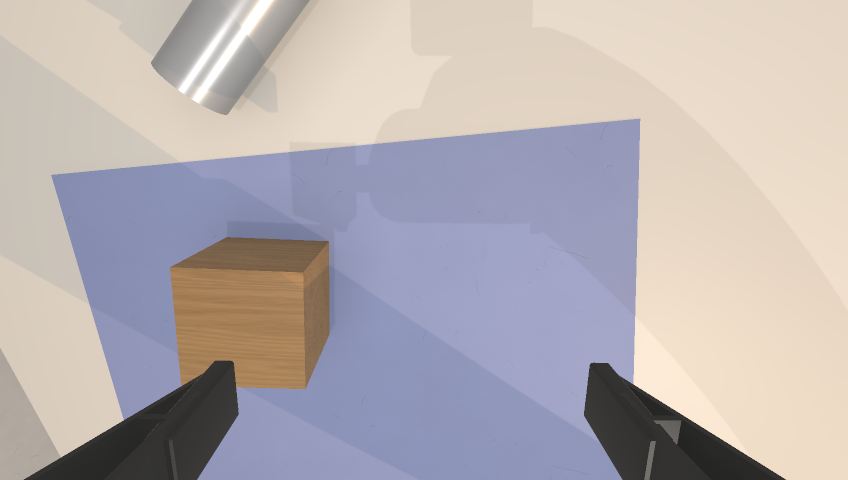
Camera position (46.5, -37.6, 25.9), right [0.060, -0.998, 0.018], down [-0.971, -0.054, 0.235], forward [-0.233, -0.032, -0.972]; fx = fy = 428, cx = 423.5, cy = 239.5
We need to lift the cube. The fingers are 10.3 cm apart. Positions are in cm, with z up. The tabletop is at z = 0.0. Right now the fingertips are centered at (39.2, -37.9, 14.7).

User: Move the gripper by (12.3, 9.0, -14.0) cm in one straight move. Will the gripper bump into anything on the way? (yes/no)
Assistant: yes

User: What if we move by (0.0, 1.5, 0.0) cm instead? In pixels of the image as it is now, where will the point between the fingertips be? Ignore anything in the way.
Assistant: (361, 386)

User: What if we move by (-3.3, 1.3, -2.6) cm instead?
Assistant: (373, 426)
